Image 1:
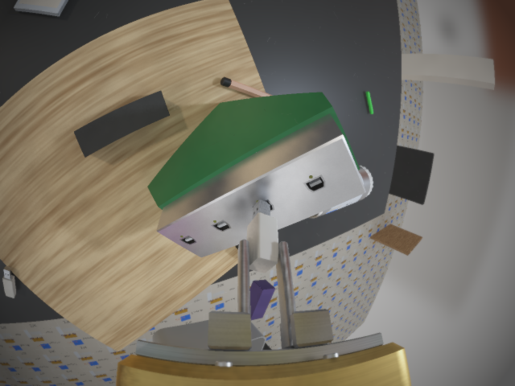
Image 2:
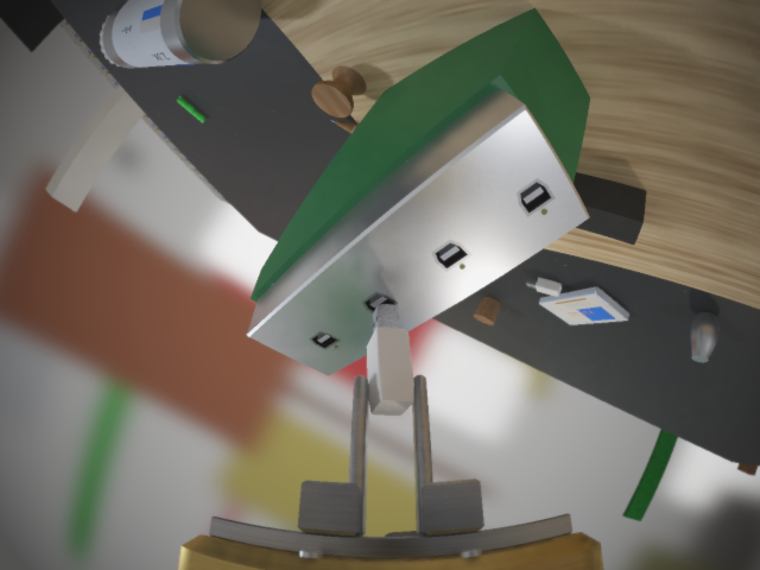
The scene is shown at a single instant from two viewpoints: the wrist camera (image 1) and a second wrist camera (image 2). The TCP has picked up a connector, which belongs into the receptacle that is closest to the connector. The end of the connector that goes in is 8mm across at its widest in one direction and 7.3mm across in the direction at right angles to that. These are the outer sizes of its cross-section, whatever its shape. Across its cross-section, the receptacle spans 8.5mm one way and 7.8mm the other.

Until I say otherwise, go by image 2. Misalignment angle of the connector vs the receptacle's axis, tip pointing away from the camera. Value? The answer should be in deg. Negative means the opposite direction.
-3
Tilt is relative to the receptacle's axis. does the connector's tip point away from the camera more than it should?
no
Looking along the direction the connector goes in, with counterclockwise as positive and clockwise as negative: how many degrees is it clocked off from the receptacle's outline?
29°
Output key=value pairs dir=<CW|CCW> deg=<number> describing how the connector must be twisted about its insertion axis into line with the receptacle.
dir=CW deg=29
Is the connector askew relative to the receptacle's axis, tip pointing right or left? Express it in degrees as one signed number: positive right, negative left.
-2
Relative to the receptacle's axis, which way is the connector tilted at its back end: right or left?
right
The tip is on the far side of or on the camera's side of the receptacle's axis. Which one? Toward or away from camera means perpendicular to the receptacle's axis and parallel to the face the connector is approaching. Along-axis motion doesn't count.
far side
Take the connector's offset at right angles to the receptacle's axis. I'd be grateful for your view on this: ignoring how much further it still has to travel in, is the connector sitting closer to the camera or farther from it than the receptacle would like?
farther
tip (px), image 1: (261, 205)
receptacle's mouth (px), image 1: (264, 207)
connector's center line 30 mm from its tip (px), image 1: (262, 252)
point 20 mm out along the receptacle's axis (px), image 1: (266, 237)
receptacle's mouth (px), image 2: (378, 303)
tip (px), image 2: (384, 310)
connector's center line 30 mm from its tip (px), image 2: (390, 386)
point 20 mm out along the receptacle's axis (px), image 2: (378, 350)
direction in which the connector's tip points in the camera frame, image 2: [-0.05, -0.74, 0.67]
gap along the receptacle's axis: 0.9 mm
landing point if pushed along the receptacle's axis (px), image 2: (384, 308)
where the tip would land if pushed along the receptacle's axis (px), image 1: (261, 204)
